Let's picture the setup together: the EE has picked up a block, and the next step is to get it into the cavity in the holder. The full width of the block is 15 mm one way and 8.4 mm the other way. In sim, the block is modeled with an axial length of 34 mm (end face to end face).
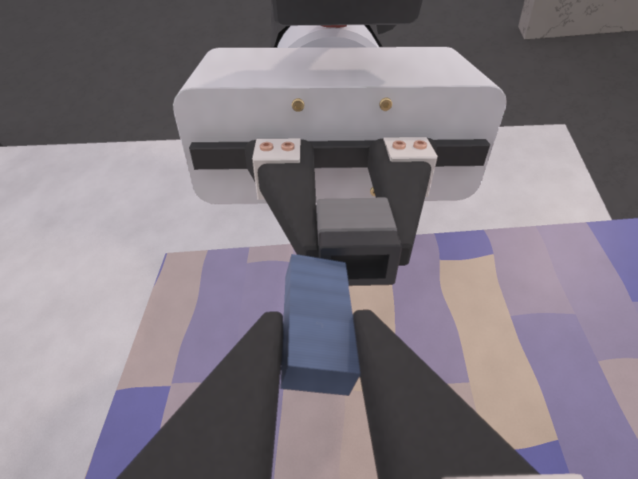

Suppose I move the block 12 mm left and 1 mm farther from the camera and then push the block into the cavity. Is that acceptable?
No. That move goes the wrong way. Swing the block's tail end 2° farther from the camera, pivoting on its tip. Twist it 14° counterclockwise, as seen from its tail end. Shift the block 12 mm right and 1 mm farther from the camera. Then guide it straight in.
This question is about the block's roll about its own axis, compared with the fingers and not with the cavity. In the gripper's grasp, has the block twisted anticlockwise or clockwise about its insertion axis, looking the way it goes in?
Clockwise
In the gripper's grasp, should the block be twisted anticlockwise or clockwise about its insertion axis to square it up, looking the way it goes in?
Anticlockwise
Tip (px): [314, 269]
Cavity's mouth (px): [359, 267]
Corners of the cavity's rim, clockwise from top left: [330, 255], [389, 254], [385, 278], [330, 279]
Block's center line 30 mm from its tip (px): [319, 364]
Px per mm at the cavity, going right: 3.6
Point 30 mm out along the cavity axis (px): [374, 363]
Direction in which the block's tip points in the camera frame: [-0.04, -0.61, 0.79]
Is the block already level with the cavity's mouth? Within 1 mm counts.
Yes
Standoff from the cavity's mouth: 1 mm
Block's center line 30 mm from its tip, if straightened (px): [318, 367]
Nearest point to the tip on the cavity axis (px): [359, 269]
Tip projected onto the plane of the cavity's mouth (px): [314, 267]
